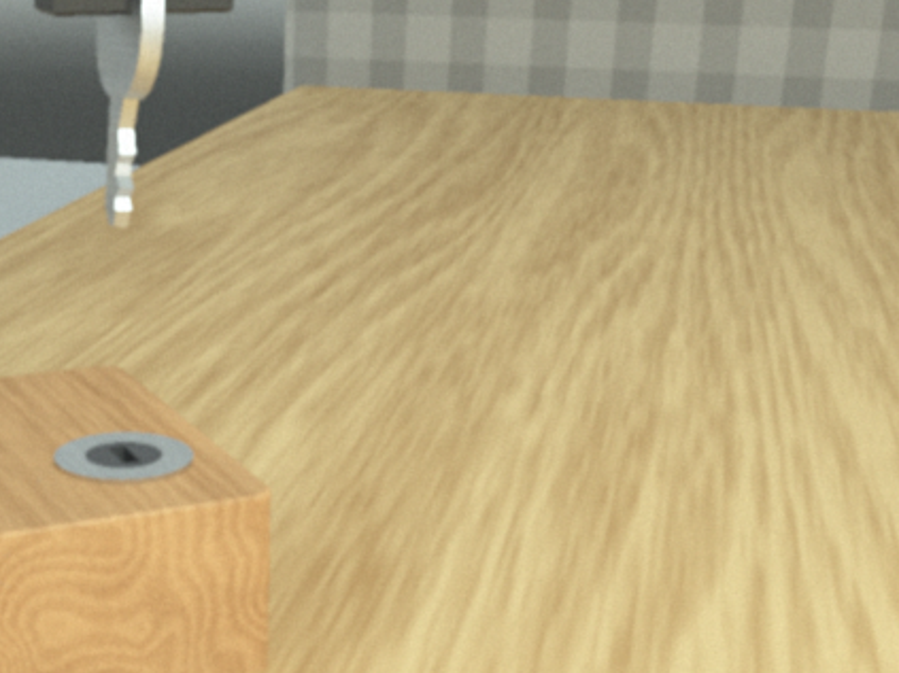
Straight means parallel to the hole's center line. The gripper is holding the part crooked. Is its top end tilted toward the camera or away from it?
away
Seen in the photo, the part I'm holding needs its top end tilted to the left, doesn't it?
Yes
